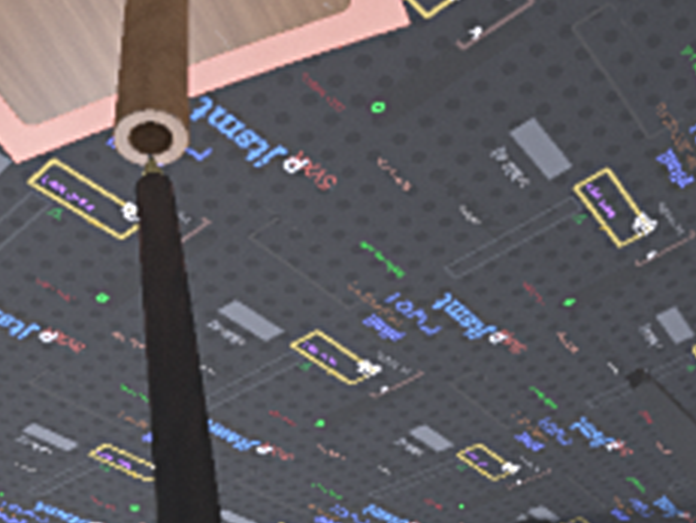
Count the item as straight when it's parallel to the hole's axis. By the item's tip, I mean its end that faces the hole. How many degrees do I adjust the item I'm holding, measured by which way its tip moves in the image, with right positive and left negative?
4°
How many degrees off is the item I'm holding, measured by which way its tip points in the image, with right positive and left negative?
-4°
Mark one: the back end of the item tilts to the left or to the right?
right
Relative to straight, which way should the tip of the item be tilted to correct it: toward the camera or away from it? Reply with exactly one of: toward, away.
toward
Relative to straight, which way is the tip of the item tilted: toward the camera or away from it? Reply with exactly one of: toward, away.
away
